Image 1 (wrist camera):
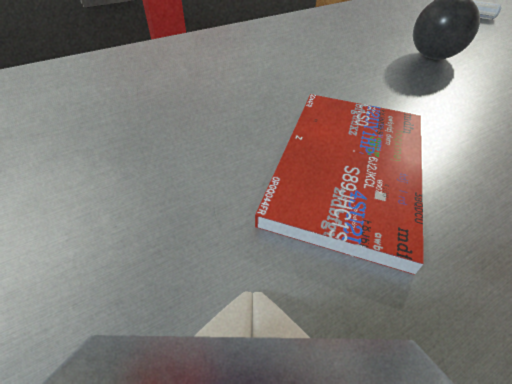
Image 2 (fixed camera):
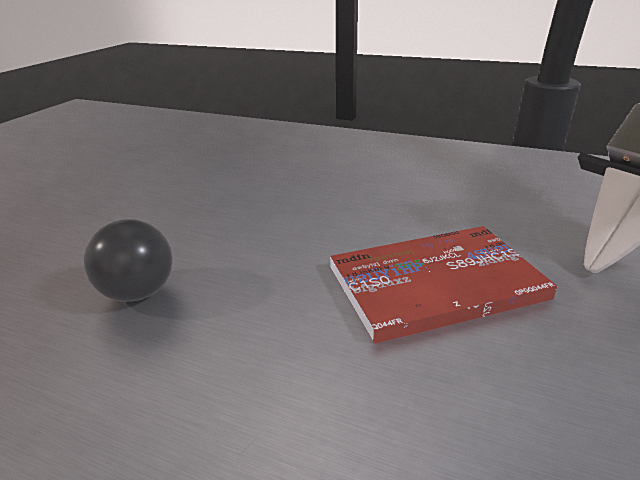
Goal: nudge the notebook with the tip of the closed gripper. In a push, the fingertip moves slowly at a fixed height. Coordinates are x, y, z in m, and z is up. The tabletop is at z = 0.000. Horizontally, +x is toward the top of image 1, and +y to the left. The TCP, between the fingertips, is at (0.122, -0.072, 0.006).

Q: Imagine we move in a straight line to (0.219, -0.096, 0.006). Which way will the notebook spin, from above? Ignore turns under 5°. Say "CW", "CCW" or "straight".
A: CW

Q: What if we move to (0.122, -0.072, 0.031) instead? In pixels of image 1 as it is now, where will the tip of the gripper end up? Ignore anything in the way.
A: (253, 273)
